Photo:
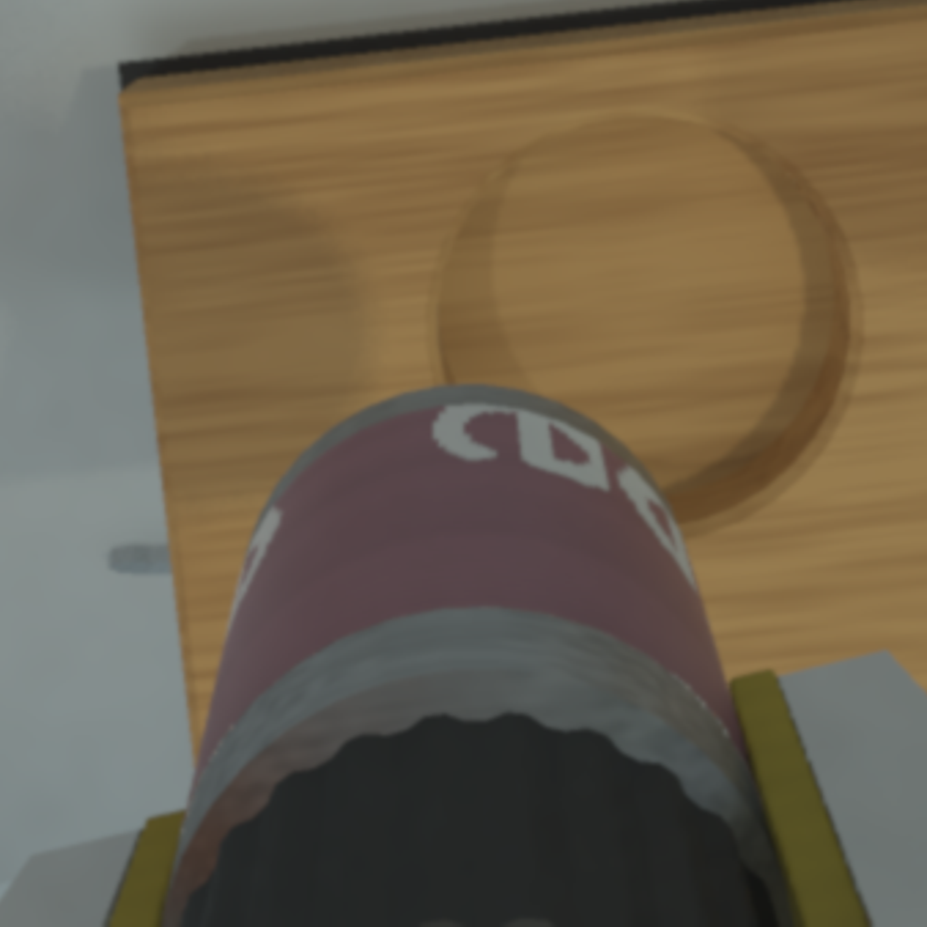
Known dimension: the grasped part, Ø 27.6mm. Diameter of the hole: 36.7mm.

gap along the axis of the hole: 43.3 mm
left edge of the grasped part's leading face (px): (280,619)
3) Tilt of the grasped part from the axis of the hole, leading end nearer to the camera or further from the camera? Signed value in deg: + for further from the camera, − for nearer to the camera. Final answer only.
-4
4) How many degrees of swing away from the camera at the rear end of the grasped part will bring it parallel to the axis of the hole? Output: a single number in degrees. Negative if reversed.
-4
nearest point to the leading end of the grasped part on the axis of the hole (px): (719,524)
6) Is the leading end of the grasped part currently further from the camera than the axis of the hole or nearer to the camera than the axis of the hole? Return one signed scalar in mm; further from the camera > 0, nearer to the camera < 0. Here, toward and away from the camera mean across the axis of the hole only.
0.9
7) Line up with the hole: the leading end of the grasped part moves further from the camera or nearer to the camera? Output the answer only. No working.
nearer
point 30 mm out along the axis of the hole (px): (690,447)
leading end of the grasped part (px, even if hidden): (466,585)
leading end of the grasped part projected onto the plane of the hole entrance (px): (465,368)
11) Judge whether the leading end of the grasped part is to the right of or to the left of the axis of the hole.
left
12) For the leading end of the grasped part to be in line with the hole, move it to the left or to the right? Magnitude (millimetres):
16.2 mm right
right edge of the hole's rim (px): (849,288)
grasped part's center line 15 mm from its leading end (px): (470,729)
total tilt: 4°
